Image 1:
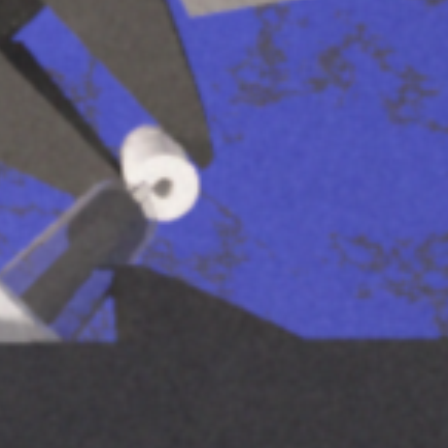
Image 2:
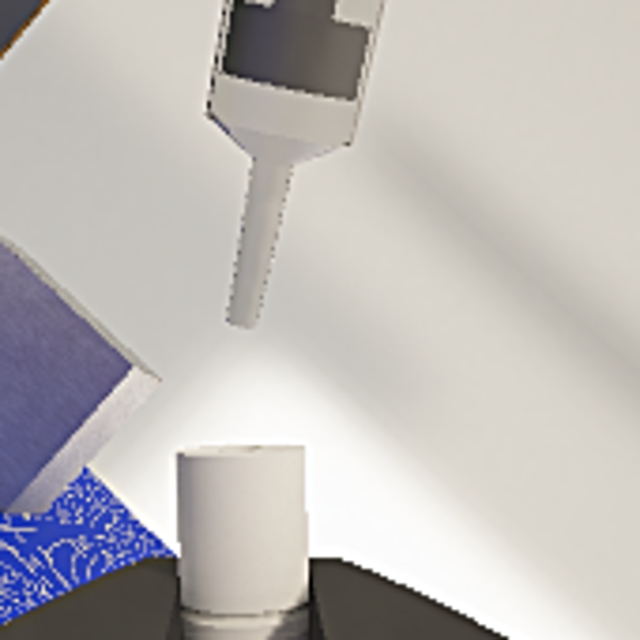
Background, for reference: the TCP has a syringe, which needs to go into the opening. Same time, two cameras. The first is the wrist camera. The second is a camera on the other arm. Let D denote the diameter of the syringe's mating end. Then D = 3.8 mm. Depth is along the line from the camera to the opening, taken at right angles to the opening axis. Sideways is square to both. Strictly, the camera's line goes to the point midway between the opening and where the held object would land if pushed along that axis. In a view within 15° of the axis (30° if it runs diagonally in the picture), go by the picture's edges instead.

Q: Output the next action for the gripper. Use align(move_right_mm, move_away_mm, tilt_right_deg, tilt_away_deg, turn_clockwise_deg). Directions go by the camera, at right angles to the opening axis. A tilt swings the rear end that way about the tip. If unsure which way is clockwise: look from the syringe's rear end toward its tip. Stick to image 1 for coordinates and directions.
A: align(3.5, 6.7, 18, 11, 0)
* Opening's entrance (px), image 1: (163, 188)
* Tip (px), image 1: (145, 188)
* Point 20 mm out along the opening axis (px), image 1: (178, 225)
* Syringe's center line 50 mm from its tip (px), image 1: (57, 285)
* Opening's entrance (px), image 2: (240, 448)
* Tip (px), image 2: (241, 323)
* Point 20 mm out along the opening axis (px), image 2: (234, 261)
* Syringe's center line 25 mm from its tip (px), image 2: (294, 55)
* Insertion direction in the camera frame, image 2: [0.03, 0.99, 0.13]
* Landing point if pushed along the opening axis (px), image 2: (245, 454)
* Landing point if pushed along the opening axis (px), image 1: (137, 166)
